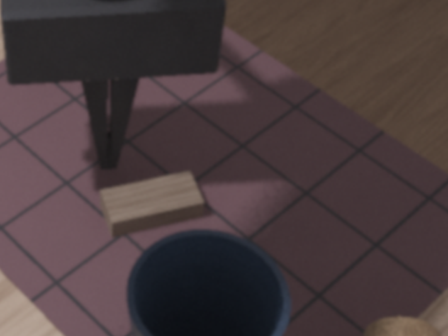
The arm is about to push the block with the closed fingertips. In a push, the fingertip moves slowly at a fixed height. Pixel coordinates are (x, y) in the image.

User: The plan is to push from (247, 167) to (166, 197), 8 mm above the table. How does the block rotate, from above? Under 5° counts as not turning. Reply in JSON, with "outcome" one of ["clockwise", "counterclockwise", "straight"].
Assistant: {"outcome": "straight"}

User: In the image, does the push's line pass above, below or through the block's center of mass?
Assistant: Through it

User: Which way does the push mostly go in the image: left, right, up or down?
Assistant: left
